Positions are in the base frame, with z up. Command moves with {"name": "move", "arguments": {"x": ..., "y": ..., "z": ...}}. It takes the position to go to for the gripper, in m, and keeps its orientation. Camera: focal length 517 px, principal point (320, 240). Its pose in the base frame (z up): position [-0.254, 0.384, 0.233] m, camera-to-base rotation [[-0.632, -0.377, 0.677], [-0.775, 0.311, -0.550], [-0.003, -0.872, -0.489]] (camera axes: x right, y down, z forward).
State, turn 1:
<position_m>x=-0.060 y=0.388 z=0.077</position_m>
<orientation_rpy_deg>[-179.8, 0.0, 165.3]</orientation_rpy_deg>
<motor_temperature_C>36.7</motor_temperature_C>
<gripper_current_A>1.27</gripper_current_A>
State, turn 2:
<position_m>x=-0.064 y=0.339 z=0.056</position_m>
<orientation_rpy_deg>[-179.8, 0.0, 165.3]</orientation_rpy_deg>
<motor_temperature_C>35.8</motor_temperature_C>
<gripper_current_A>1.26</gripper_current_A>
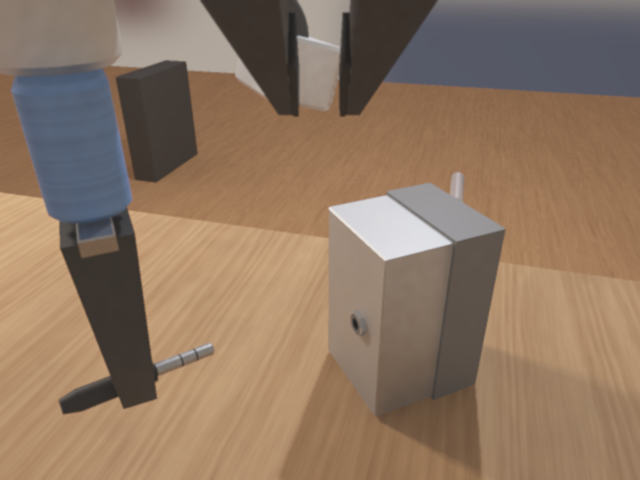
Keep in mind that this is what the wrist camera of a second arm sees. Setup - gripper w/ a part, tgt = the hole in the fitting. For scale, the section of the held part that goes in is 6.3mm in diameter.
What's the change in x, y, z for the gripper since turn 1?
x=-0.004 y=-0.049 z=-0.021
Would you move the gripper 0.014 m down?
{"name": "move", "arguments": {"x": -0.064, "y": 0.339, "z": 0.042}}
